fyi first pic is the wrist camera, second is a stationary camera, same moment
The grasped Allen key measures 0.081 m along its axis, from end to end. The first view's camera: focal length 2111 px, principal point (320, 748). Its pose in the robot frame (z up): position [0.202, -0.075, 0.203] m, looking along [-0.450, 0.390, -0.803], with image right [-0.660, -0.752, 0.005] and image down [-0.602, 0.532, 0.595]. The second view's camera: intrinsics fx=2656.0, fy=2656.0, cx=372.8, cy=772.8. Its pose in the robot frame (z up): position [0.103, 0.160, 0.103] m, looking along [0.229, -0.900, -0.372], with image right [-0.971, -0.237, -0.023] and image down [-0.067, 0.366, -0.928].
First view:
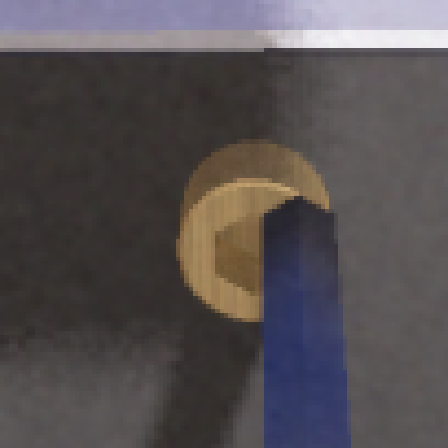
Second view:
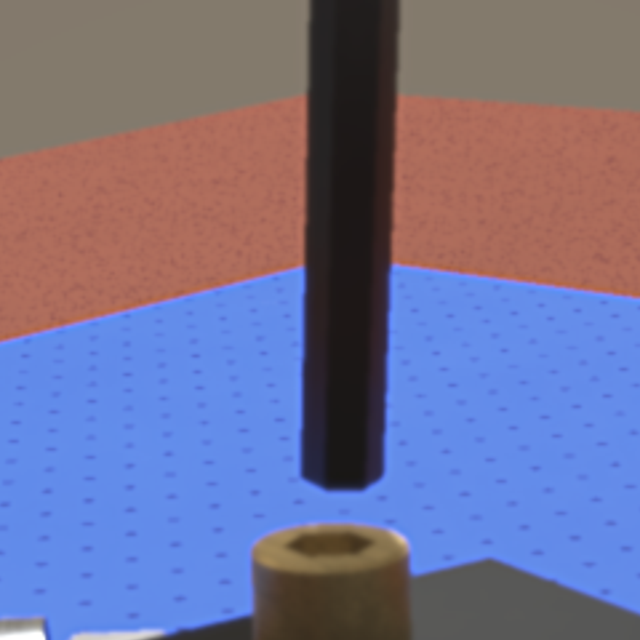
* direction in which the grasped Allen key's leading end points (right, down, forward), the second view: [-0.03, 0.91, 0.41]
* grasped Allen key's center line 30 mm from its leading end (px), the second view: (352, 85)
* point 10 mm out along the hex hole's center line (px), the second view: (325, 414)

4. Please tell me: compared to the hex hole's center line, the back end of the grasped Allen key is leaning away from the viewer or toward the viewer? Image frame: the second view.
toward
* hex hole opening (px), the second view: (329, 543)
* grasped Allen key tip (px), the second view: (342, 481)

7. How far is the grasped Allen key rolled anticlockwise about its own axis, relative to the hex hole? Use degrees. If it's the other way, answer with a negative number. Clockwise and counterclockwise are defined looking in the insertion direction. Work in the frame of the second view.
0
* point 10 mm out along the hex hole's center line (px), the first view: (251, 307)

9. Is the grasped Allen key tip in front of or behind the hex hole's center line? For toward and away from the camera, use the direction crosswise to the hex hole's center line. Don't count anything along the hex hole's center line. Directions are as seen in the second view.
behind

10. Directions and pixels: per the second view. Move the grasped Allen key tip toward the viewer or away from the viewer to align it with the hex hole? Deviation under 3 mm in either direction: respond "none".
toward
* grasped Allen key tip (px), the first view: (298, 231)
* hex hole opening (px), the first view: (254, 254)
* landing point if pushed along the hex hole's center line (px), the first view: (298, 214)
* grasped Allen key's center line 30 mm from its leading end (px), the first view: (306, 435)
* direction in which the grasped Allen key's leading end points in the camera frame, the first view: [-0.03, -0.65, 0.76]

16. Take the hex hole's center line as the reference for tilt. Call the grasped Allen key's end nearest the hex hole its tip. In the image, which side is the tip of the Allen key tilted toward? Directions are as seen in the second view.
Left

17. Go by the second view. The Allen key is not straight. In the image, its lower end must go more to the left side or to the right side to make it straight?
right
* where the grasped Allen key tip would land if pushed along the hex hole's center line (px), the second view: (343, 525)

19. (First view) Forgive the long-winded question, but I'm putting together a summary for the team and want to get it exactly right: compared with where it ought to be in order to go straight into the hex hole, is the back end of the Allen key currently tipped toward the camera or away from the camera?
Away

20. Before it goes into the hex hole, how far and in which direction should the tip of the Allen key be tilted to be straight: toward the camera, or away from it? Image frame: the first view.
4° away from the camera

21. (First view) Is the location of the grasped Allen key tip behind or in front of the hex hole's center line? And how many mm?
in front, 3.5 mm

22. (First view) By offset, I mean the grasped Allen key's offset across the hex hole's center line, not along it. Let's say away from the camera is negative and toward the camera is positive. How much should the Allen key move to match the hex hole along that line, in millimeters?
-3.5 mm
